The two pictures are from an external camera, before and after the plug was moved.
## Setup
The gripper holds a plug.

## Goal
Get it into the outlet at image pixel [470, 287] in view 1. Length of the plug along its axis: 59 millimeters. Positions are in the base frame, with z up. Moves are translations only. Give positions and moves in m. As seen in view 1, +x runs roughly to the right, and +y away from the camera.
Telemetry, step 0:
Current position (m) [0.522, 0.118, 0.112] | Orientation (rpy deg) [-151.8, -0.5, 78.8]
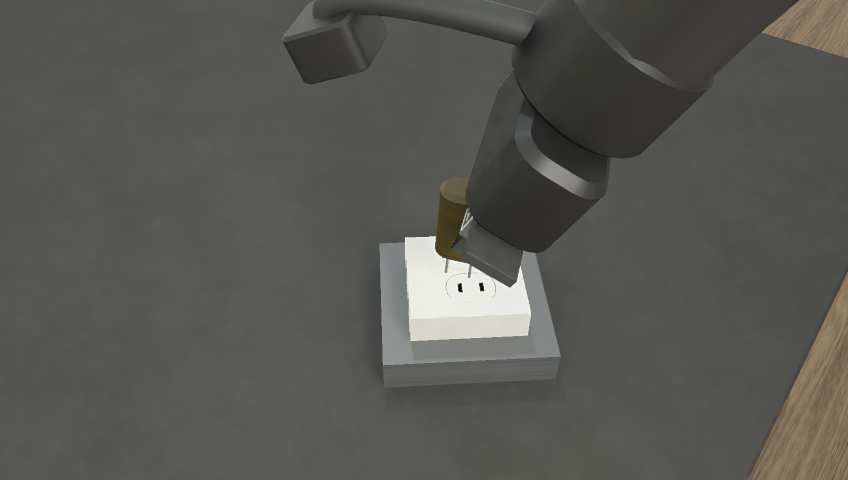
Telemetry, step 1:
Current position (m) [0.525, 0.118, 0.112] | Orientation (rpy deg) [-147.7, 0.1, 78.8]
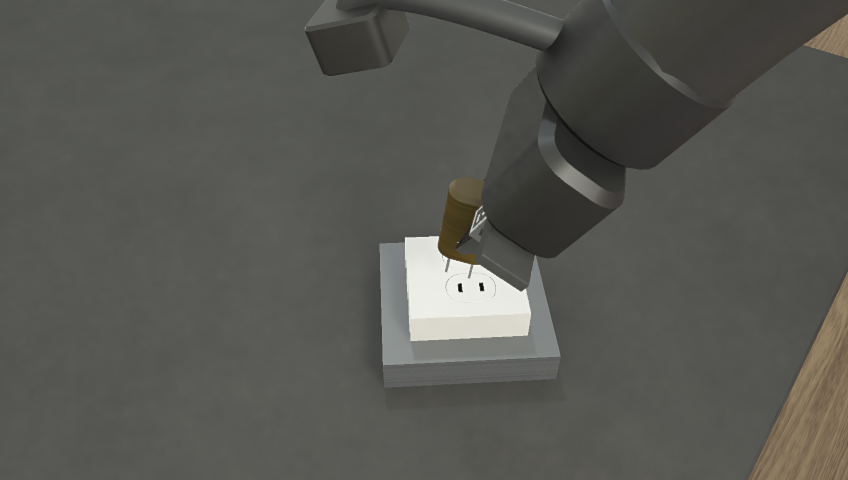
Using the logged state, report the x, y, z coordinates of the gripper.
[0.525, 0.118, 0.112]
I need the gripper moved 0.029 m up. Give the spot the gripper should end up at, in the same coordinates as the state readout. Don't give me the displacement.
[0.525, 0.118, 0.141]
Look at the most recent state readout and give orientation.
[-147.7, 0.1, 78.8]
